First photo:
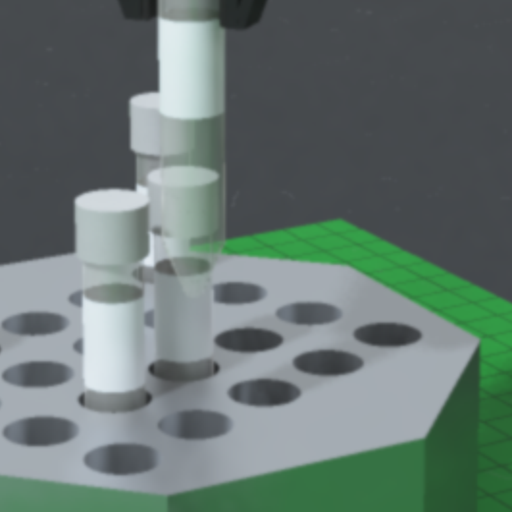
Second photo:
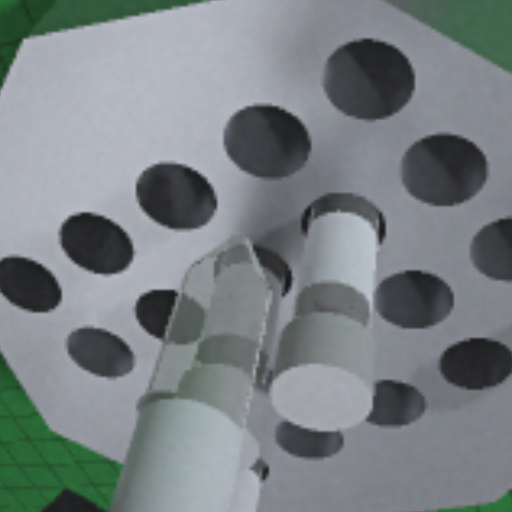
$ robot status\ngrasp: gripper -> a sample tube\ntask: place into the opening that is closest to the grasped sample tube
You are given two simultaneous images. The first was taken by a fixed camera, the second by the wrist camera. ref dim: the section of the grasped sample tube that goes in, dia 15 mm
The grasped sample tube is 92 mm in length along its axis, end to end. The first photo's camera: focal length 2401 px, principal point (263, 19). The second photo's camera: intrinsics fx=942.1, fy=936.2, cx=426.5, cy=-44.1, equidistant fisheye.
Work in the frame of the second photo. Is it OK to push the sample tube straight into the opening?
Yes. It's lined up and straight, so slide it straight in.
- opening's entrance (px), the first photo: (196, 424)
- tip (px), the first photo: (194, 295)
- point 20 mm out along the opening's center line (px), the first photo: (195, 346)
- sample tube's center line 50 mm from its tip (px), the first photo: (192, 91)
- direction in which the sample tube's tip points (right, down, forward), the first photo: [0.00, 0.97, 0.23]
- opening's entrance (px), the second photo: (266, 142)
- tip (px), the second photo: (239, 242)
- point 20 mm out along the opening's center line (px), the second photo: (250, 198)
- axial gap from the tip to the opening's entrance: 32.5 mm
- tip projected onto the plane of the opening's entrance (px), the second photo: (266, 146)
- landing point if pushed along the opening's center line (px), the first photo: (195, 422)
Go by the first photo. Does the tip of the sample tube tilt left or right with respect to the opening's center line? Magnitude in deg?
0°
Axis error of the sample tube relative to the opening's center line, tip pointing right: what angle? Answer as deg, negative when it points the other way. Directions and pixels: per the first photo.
0
